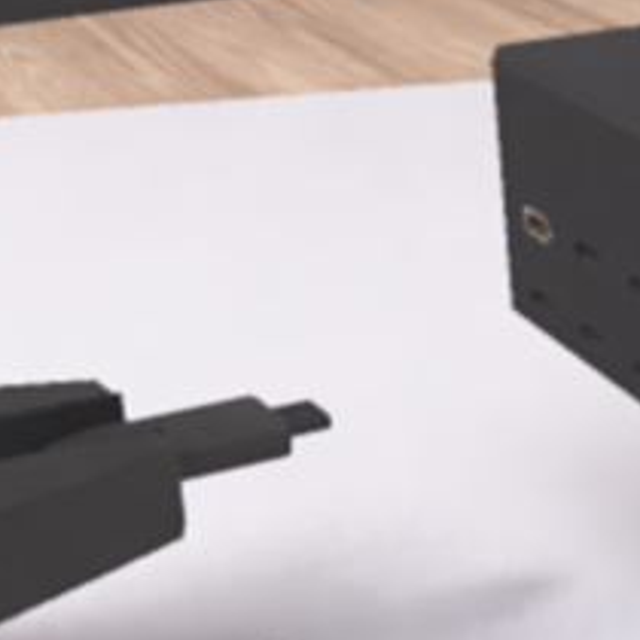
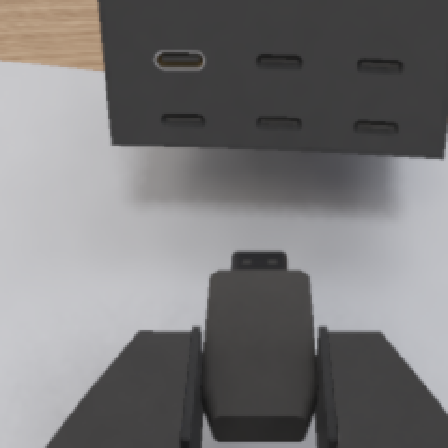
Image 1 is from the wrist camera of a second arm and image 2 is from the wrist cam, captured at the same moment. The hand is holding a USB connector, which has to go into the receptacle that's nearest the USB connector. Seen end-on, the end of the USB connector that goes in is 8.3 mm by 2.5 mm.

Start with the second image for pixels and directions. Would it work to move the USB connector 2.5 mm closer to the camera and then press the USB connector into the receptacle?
No. Tilt the USB connector's tail end 5.0° left, pivoting on its tip. Then make that move, and guide it straight in.
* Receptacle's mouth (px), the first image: (593, 339)
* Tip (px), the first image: (321, 413)
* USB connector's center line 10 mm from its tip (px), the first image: (251, 429)
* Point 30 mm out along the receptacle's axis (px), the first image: (395, 380)
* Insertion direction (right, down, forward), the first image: [0.87, -0.23, 0.43]
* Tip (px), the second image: (259, 257)
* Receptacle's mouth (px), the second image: (279, 124)
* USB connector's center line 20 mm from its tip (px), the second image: (259, 342)
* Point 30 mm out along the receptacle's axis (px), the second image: (265, 204)
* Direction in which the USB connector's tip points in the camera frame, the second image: [0.03, -0.58, 0.81]
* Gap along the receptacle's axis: 40.9 mm
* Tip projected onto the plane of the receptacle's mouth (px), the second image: (279, 136)
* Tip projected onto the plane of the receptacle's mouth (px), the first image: (594, 356)
